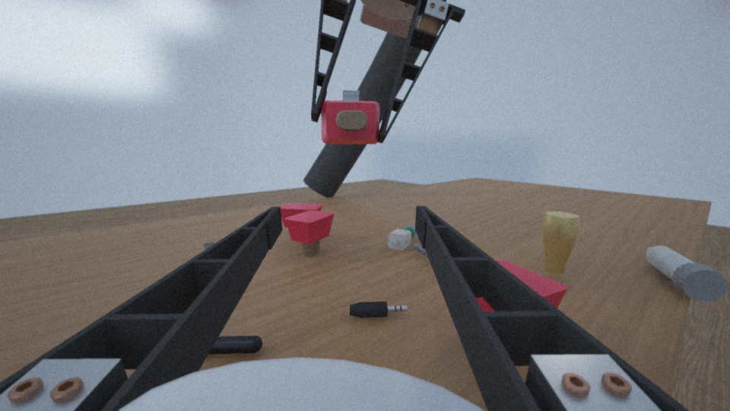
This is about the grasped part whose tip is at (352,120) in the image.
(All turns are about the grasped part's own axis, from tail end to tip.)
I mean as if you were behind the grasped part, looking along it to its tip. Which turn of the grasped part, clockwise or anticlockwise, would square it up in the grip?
Anticlockwise
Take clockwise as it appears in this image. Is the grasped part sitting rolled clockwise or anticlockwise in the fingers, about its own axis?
Anticlockwise
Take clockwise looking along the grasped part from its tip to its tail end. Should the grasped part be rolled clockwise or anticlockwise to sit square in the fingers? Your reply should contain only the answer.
Clockwise
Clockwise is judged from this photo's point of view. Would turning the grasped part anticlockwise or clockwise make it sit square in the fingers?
Clockwise
